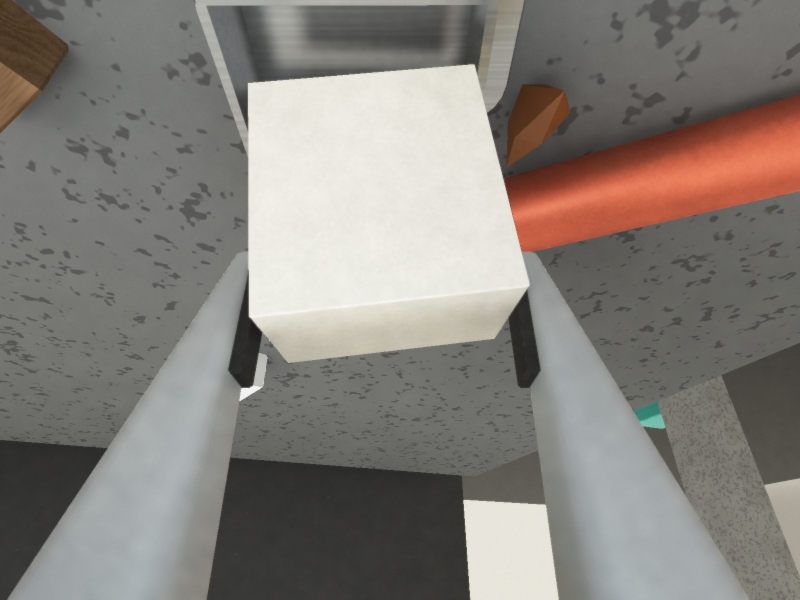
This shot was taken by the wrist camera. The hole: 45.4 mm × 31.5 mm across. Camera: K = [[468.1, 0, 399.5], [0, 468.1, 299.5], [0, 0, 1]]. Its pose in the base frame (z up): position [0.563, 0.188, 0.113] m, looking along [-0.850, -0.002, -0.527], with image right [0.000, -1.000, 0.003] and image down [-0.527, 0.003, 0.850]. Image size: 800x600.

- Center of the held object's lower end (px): [366, 124]
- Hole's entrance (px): [355, 93]
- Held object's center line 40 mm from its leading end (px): [391, 322]
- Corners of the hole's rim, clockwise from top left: [206, 5], [487, 5], [464, 158], [256, 158]
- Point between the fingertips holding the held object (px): [387, 260]
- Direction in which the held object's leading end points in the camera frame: [-0.12, -0.92, 0.37]
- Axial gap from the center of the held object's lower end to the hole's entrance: 5.3 mm
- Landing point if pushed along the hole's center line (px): [367, 106]
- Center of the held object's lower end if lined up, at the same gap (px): [353, 111]
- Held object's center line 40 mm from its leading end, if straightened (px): [357, 305]
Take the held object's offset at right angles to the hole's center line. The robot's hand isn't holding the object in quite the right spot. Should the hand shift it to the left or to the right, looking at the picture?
It should shift it to the left.
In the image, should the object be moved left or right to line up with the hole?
Left
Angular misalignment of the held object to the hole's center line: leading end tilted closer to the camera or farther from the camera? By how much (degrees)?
Closer, 8.7°
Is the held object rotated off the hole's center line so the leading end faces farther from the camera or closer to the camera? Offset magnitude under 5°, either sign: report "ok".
Closer
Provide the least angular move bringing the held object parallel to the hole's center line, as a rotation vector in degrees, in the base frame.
[-7, 10, 0]
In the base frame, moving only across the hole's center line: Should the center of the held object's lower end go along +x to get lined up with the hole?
Yes
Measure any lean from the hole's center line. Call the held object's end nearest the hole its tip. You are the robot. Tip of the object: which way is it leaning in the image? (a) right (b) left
b
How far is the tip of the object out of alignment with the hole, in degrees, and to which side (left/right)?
8.1 degrees, left
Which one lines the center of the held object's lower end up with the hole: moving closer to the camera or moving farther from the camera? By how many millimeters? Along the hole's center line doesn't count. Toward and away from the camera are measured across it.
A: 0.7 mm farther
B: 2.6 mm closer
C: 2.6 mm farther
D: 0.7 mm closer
B
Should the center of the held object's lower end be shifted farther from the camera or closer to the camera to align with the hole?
Closer
